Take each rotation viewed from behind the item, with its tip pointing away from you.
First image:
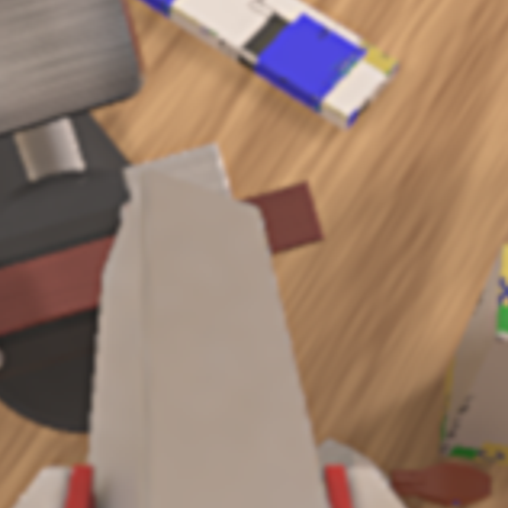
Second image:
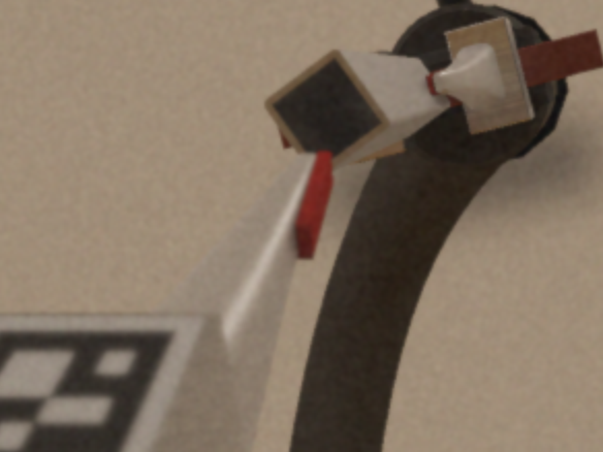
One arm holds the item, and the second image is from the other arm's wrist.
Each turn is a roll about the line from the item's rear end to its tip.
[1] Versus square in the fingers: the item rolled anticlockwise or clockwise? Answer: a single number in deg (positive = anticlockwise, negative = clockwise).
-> -22
